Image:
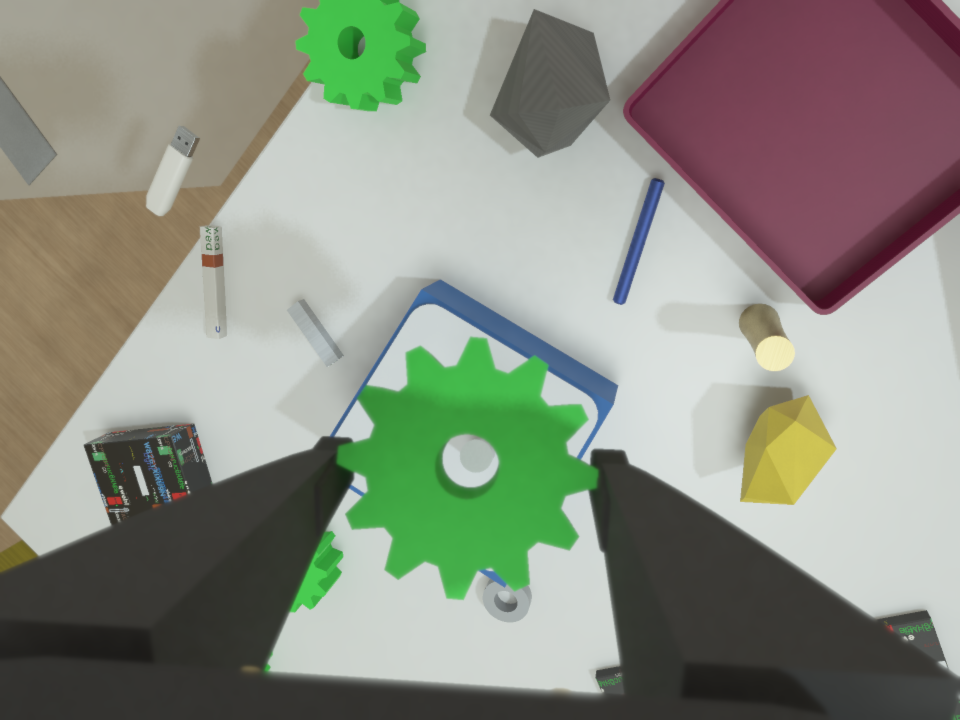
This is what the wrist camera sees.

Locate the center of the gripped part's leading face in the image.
(470, 458)
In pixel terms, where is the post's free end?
(476, 456)
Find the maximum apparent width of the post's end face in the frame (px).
33 px
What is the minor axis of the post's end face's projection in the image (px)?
32 px
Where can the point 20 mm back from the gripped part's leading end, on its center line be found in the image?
(467, 465)
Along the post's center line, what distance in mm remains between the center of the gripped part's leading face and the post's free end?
Can't tell exactly from nearly end-on: probably 87 to 115 mm. A side view would help.
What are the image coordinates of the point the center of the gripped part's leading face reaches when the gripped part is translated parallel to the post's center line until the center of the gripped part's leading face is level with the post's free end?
(483, 449)
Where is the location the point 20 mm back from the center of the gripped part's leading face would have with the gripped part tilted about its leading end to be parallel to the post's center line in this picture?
(466, 462)
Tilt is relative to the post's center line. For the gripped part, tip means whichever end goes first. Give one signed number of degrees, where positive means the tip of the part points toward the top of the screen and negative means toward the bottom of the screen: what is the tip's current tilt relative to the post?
2
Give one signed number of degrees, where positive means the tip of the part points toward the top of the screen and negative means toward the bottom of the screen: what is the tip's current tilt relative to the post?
2
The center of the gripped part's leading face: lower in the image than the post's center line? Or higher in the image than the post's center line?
higher
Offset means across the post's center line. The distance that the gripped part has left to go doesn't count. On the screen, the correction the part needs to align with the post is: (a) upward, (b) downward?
(b) downward
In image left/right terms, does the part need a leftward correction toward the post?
Yes
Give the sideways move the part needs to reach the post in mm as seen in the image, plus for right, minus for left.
-3 mm
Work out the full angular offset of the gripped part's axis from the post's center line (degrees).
2°
